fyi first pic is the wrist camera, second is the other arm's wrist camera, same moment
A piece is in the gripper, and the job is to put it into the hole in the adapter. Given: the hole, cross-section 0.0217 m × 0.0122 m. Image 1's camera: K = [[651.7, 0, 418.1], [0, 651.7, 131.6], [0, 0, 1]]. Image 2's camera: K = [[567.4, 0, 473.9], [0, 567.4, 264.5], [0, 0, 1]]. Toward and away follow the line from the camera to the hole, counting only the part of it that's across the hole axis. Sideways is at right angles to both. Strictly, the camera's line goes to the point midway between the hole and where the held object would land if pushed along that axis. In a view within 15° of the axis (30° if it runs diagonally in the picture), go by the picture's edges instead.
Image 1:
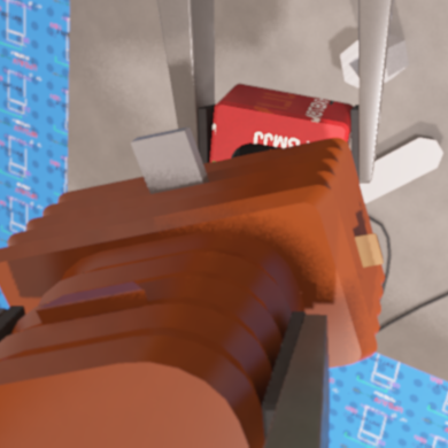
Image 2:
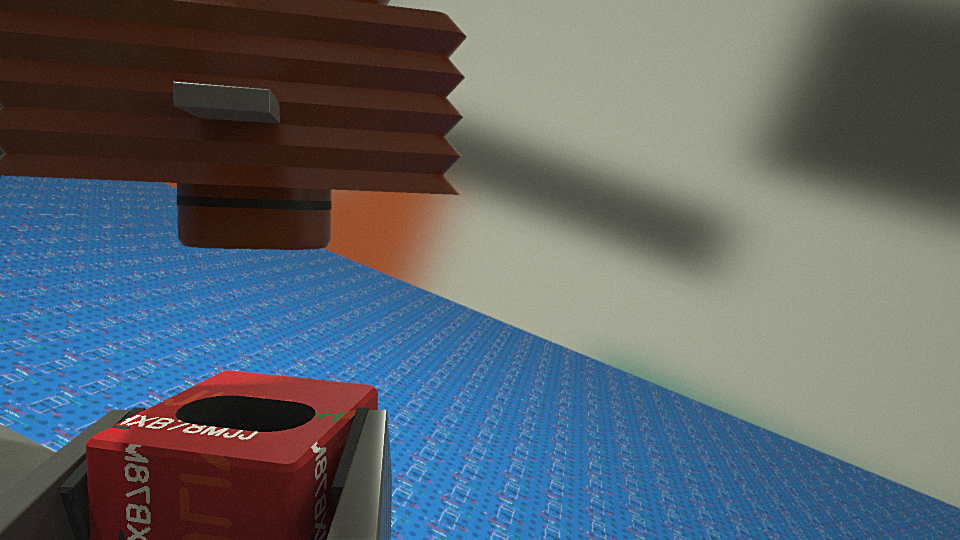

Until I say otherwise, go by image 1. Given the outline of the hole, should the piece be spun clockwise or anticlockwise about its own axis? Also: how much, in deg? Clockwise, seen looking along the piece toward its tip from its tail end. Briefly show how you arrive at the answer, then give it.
Across its tip, its midline runs from [189, 228] to [284, 210]
Matched to the hole, that would run from [187, 210] to [286, 228]
So it's rolled about 23° anticlockwise
So: Clockwise, 23 degrees
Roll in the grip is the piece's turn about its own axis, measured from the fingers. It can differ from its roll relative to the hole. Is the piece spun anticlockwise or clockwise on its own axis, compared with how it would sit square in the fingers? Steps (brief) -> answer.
Across its tip, its midline runs from [189, 228] to [284, 210]
Square in the fingers, that would run from [187, 218] to [286, 220]
So it's rolled about 13° anticlockwise
So: Anticlockwise
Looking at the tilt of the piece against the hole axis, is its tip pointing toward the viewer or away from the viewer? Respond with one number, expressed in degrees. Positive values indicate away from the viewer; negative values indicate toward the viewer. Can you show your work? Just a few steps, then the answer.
If it were straight, the piece would be seen about 31° from end-on
It's seen about 31° from end-on
Its tail end leans 31 - 31 = 0°
So: 0
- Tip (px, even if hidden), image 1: [237, 219]
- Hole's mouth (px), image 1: [274, 169]
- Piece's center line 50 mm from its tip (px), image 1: [132, 397]
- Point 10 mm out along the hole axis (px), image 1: [265, 187]
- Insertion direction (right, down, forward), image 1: [0.01, -0.34, 0.94]
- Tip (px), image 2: [257, 245]
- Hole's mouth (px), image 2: [246, 412]
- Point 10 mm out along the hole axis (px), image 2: [246, 350]
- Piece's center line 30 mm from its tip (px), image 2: [256, 37]
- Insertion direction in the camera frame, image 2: [-0.04, 0.99, 0.13]
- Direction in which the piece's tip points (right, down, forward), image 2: [-0.04, 0.99, 0.13]
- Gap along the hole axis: 26.4 mm
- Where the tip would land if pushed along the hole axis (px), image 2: [258, 413]
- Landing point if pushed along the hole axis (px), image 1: [266, 168]
